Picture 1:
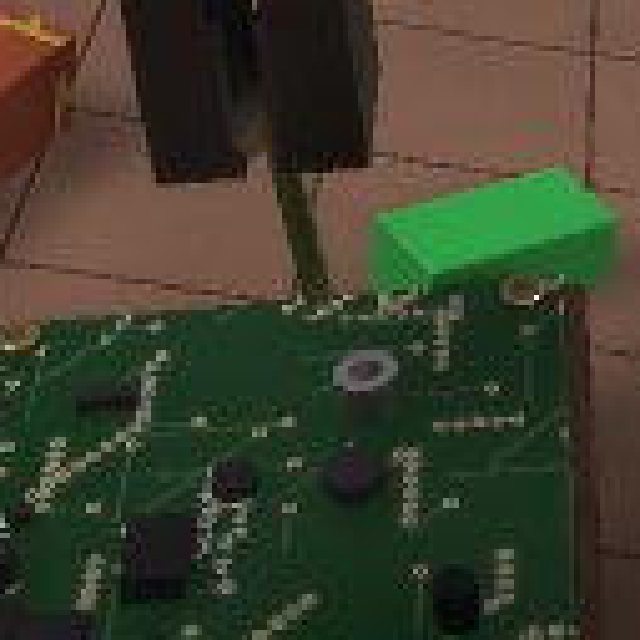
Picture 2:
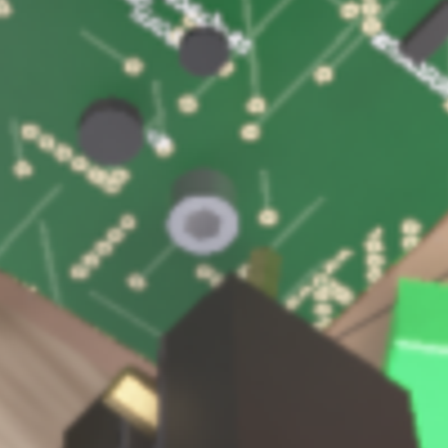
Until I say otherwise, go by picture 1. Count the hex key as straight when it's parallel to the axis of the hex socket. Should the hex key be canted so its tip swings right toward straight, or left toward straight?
Left
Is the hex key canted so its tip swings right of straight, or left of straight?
Right
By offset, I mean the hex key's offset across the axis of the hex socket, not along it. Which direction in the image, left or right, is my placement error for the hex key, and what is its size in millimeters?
Left, 4.1 mm
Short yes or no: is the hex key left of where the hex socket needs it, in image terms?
Yes
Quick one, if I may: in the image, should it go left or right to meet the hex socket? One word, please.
right
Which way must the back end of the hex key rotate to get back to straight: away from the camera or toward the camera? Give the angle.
Away from the camera, 10°
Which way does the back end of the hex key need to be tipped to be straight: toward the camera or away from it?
The back end needs to be tipped away from the camera.
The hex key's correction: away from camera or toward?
Toward the camera.
